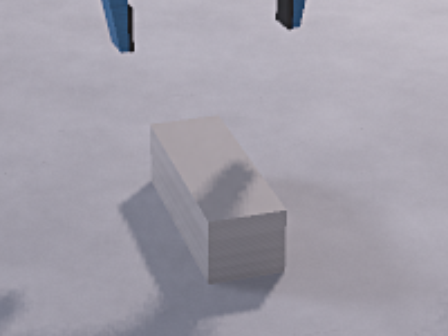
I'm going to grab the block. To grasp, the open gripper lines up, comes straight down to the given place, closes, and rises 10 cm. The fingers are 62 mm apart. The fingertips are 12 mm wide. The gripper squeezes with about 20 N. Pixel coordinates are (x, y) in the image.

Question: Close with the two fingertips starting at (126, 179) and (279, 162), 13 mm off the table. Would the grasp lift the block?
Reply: Yes
